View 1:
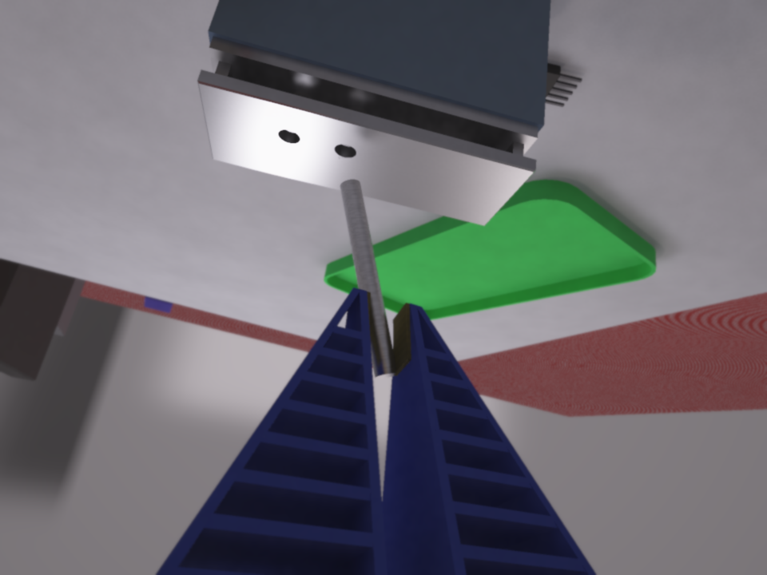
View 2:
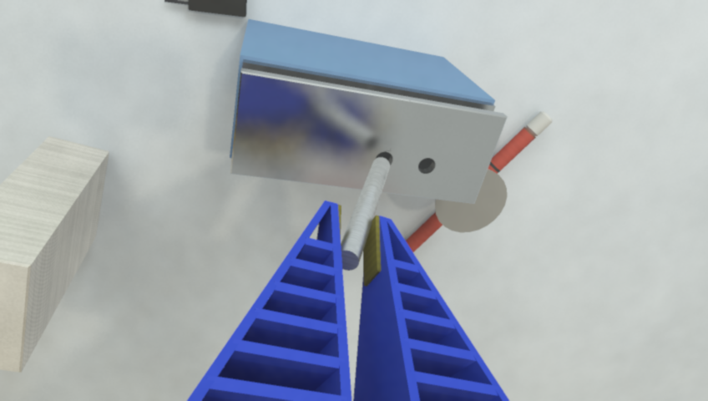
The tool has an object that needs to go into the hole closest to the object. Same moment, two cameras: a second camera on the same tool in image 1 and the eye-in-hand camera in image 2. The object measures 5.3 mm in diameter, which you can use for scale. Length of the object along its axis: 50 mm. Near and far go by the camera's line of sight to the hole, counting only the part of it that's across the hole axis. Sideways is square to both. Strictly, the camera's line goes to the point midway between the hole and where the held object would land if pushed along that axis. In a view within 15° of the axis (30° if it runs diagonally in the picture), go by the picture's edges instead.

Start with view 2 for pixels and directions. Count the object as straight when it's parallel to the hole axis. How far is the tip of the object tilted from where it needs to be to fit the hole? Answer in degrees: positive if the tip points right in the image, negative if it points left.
+17°
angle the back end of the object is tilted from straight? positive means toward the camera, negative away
+9°
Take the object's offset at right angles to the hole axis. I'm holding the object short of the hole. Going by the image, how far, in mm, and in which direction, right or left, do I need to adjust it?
1.5 mm, right
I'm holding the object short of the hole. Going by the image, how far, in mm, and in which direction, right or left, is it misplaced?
1.5 mm, left
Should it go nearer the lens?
No
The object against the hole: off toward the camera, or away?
toward the camera
